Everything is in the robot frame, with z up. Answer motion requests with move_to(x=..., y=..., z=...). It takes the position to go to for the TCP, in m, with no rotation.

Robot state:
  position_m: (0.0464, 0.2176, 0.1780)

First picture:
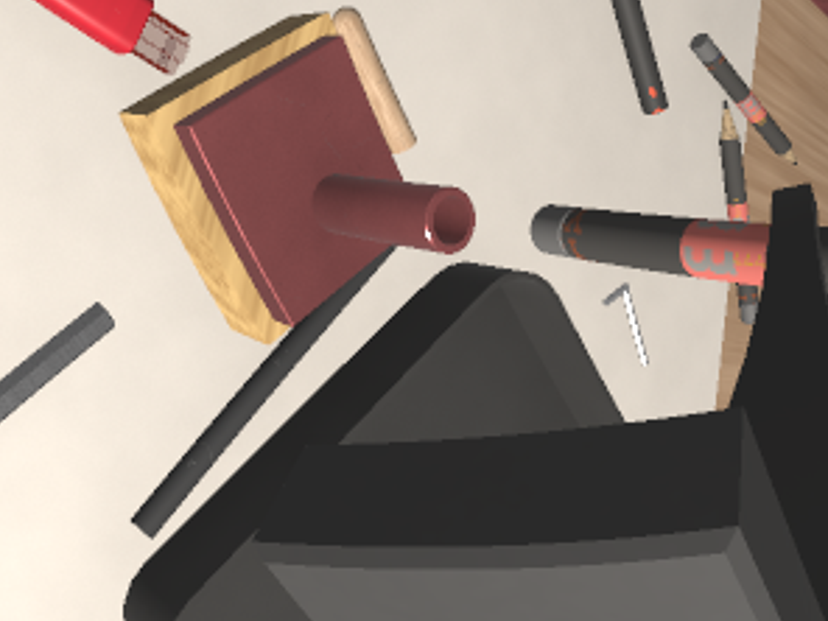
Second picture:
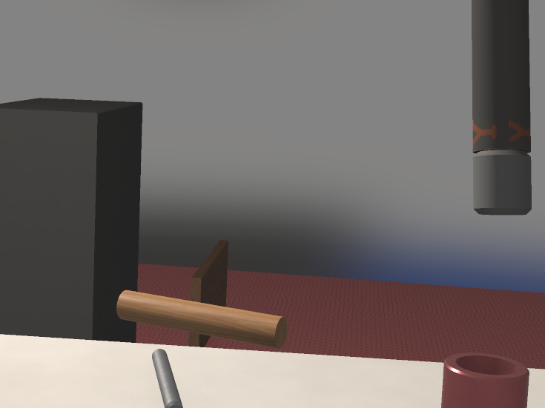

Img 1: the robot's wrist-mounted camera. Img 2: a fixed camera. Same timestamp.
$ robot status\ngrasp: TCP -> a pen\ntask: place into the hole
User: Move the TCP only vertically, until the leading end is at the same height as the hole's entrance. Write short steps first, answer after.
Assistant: Now at (0.0464, 0.2176, 0.1780)
Move by (0.0000, 0.0000, -0.0300)
x: 0.0464 + 0.0000 = 0.0464
y: 0.2176 + 0.0000 = 0.2176
z: 0.1780 - 0.0300 = 0.1480
Answer: move_to(x=0.0464, y=0.2176, z=0.1480)
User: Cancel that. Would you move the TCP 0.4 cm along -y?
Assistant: move_to(x=0.0464, y=0.2136, z=0.1780)
